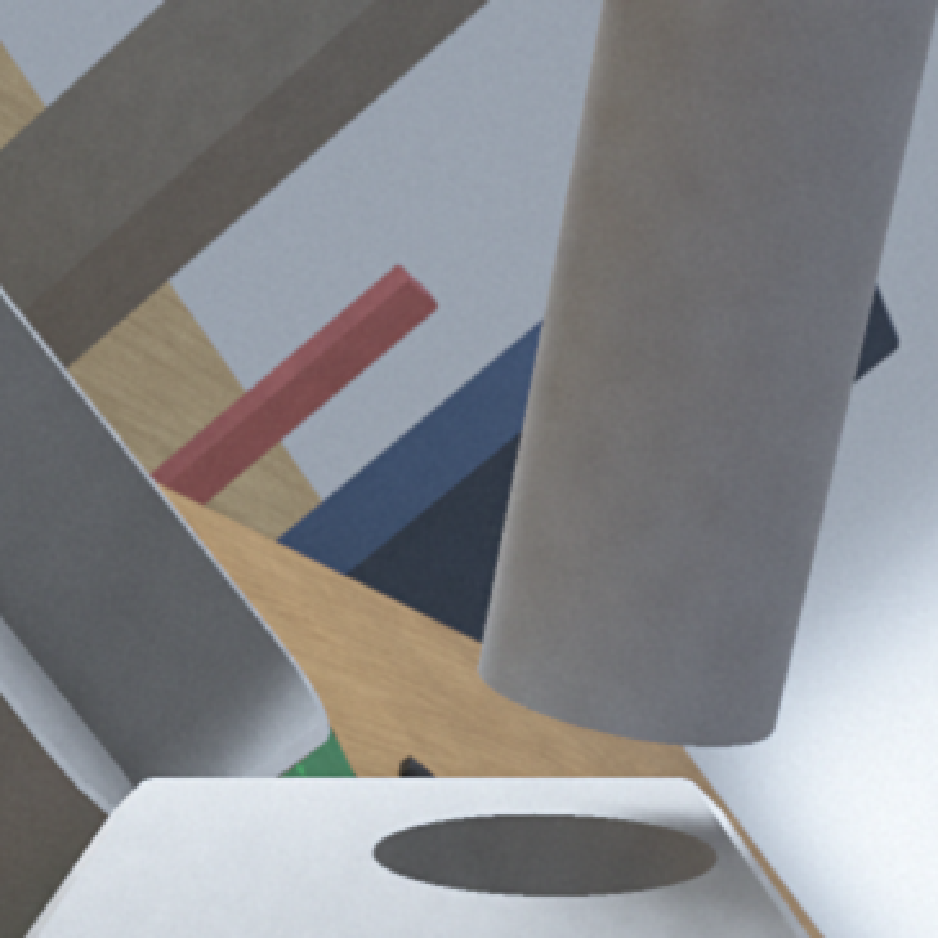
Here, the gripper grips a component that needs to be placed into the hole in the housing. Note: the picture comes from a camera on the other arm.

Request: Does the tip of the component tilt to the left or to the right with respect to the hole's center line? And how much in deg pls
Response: Left, 10 degrees
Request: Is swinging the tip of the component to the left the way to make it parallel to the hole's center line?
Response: No
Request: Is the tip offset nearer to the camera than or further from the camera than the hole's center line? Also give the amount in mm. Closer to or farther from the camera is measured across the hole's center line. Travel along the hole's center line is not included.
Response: Further, 5 mm
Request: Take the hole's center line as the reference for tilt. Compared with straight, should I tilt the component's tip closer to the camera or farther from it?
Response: Closer to the camera.
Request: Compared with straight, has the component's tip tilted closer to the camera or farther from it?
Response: Farther from the camera.
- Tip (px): (625, 695)
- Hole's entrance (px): (543, 851)
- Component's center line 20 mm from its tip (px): (687, 397)
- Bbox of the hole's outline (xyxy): [373, 814, 717, 896]
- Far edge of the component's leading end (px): (626, 659)
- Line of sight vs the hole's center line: 76 degrees
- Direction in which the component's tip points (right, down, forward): [-0.17, 0.96, 0.24]
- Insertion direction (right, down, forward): [0.00, 0.99, 0.12]
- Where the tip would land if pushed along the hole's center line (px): (624, 834)
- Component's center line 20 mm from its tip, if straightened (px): (629, 390)
